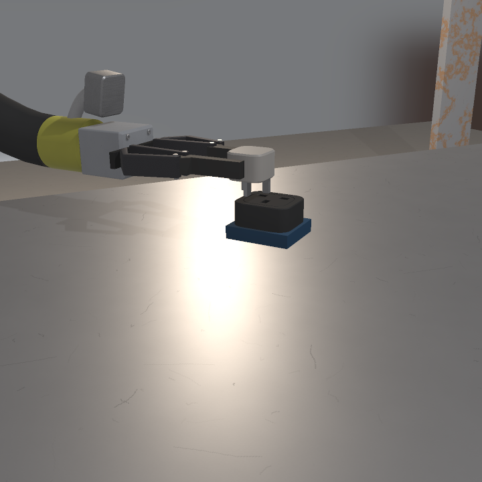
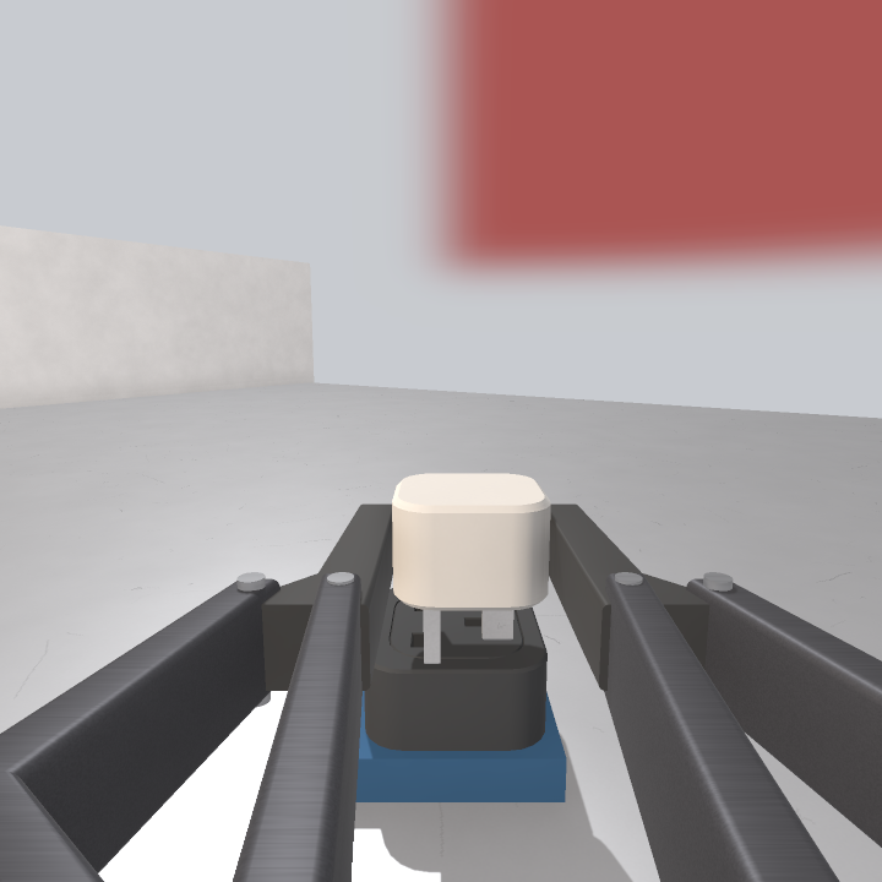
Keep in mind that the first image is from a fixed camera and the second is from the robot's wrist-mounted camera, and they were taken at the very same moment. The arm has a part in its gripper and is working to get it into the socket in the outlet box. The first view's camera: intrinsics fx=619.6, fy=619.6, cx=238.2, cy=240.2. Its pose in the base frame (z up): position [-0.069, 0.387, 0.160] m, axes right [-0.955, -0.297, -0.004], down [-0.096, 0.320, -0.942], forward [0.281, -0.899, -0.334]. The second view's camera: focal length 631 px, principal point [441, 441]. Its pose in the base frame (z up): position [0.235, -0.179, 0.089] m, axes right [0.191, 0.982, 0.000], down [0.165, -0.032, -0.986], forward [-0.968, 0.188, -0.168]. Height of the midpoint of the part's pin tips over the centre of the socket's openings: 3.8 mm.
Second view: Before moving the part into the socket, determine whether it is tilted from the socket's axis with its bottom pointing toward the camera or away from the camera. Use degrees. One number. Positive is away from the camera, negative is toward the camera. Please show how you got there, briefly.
Bottom at [468, 637]
30 mm back along its center line: [469, 527]
If it were straight, that would be at [469, 527]
The difference has a component of 0.0 px away from the camera
At about 1.18 px/mm, that's 0.0 / 1.18 = 0.0 mm
Its rear end leans asin(0.0 / 30) = 0° that way
=> 0
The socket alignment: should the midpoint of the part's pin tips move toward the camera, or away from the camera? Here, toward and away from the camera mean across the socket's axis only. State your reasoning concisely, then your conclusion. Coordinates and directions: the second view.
The second view: bottom at [468, 637], socket at [455, 621]
The first view: bottom at [251, 193], socket at [269, 199]
Let g be the gap along the axis, d the offset away from the second view's camera, and s the offset to the right in the second view
s ≈ 3.6 mm
In the second view it looks -3.9 mm out along the axis: 0.9 g + 0.43 d = -3.9
In the first view it looks -16.7 mm across the axis (right is positive): 0.89 d - 0.46 s = -16.7
Solving: g = 3.7 mm, d = -16.9 mm
=> away
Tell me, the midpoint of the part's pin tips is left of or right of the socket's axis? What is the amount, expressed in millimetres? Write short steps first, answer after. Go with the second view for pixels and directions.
Bottom at [468, 637], socket at [455, 621]
Gap along the axis ≈ 3.8 mm
Pushed straight in, it lands at [468, 650]
Its miss has a component of 13.0 px right
Scale that way ≈ 3.6 px/mm
Offset = 13.0 / 3.6 = 3.6 mm
=> right, 3.6 mm
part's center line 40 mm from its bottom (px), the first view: [251, 150]
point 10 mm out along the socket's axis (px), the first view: [269, 188]
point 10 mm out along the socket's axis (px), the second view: [455, 589]
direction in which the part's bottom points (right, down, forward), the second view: [0.00, 0.99, 0.17]
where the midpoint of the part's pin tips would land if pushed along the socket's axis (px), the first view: [250, 197]
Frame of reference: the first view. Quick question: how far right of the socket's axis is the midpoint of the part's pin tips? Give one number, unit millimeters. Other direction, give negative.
-16.6
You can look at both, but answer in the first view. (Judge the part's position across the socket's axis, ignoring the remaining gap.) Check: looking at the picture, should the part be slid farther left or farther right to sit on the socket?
Farther right
